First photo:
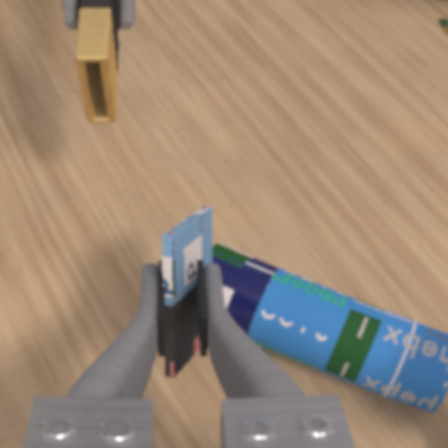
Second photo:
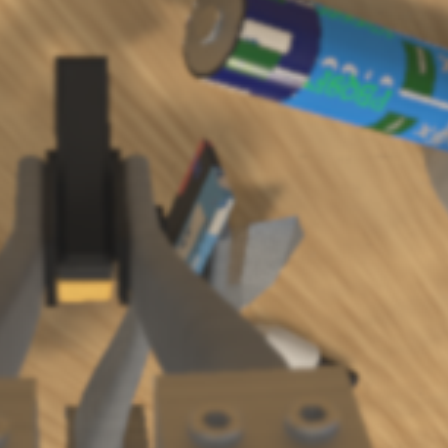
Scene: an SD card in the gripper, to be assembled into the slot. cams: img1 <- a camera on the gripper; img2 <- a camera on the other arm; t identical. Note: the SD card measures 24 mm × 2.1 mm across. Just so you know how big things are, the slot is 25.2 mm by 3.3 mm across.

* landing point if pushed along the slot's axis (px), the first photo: [185, 90]

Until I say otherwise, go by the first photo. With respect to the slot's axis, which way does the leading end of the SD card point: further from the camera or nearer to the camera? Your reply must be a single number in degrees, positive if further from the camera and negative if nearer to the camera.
-37
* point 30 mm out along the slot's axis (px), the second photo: [81, 250]
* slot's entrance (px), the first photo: [96, 93]
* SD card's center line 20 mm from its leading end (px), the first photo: [189, 306]
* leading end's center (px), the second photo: [201, 256]
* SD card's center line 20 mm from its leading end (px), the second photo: [189, 214]

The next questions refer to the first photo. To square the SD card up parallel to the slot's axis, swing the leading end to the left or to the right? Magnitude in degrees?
1° right

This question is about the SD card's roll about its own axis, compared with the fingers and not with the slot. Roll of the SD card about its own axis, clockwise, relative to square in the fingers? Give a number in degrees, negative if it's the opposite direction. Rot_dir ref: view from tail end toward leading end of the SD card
-22

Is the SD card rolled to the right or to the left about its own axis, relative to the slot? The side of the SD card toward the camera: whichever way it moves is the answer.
left

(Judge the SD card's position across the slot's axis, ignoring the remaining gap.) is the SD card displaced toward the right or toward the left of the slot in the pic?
toward the right

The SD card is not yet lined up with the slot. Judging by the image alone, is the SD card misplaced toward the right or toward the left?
Toward the right
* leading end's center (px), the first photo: [188, 219]
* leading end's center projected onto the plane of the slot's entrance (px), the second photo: [222, 209]
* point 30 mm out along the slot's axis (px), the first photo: [91, 212]
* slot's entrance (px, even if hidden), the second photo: [82, 205]
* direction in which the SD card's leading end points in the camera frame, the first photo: [0.01, -1.00, -0.04]
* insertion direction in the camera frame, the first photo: [-0.06, -0.82, 0.57]
